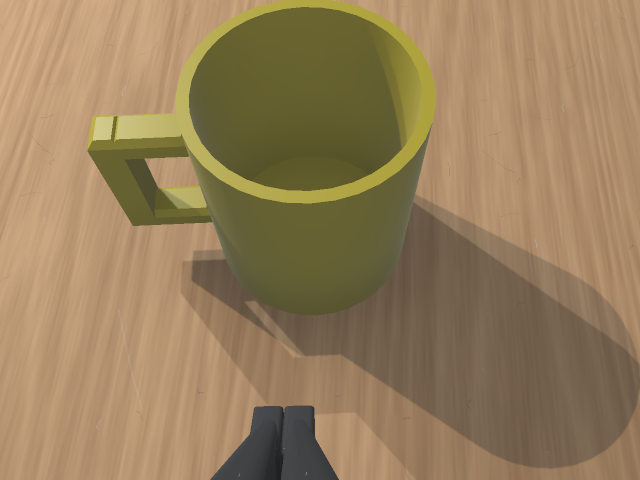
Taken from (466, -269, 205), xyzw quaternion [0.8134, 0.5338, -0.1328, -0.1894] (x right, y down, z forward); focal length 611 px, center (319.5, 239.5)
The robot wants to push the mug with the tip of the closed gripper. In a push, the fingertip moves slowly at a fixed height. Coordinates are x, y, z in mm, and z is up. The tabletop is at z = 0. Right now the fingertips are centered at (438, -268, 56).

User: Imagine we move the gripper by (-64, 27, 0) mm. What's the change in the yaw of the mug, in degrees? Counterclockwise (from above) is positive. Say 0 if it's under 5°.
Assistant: 0
